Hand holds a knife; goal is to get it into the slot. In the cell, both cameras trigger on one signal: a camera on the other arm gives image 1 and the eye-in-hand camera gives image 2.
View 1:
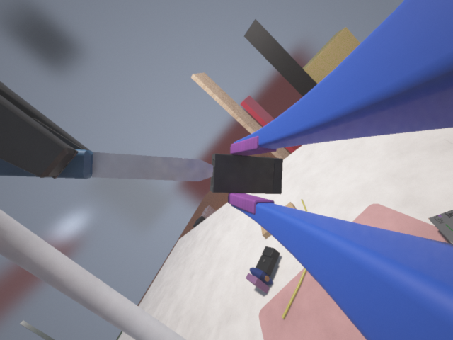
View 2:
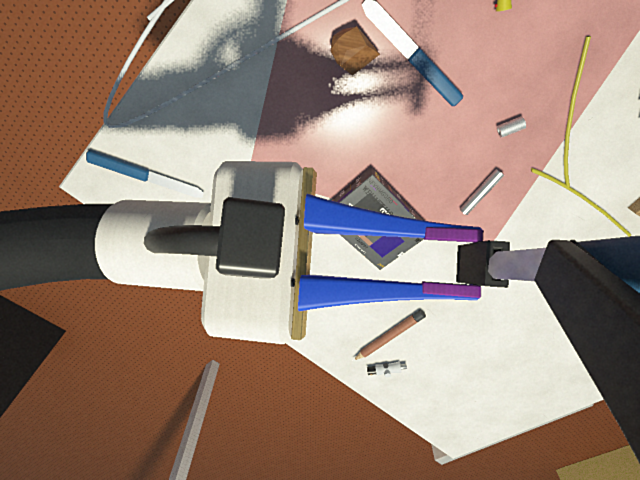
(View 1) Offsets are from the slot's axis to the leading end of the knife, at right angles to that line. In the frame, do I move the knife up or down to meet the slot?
down

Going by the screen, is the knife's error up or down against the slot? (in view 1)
The error is up on the screen.

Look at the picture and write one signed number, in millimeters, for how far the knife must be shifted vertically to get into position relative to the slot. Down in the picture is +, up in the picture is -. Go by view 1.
+1 mm

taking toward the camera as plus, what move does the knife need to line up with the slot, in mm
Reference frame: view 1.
-4 mm

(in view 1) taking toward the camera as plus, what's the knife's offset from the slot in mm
+4 mm
